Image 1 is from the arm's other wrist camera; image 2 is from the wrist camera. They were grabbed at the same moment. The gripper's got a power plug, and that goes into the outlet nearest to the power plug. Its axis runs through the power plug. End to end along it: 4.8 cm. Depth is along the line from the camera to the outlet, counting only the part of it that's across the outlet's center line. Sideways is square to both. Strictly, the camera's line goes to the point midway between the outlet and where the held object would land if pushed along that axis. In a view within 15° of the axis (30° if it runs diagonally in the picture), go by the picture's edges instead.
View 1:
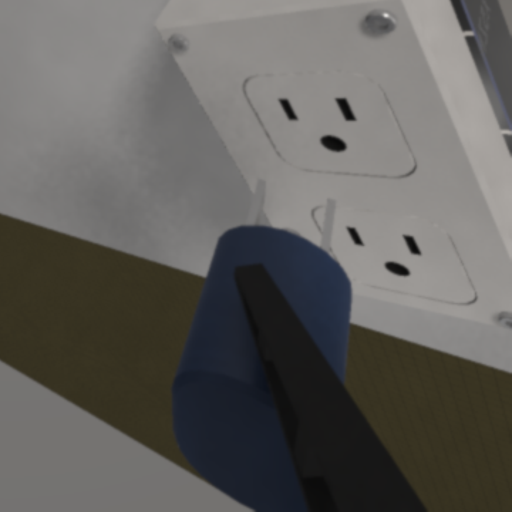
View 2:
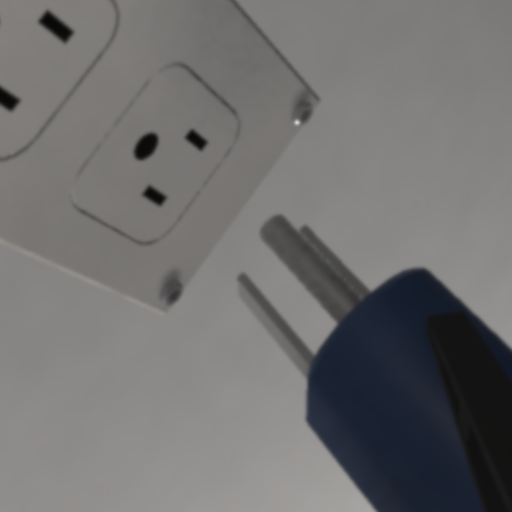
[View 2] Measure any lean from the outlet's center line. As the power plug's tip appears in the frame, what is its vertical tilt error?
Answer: Tip tilted up
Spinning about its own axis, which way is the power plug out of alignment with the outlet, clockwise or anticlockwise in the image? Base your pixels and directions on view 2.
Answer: It's out clockwise.
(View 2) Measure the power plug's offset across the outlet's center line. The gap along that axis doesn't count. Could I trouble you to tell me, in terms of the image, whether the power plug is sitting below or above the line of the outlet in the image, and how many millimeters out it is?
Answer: Above, 0.8 mm
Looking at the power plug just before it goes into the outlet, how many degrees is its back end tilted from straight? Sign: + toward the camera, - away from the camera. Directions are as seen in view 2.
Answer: -6°
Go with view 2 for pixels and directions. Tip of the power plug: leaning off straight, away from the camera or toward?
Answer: Toward
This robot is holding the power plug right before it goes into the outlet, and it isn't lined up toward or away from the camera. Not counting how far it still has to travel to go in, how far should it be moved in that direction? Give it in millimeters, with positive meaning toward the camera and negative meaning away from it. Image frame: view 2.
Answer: -0.8 mm
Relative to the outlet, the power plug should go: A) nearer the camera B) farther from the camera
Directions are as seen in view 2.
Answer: B
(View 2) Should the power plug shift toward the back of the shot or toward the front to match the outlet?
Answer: Toward the back
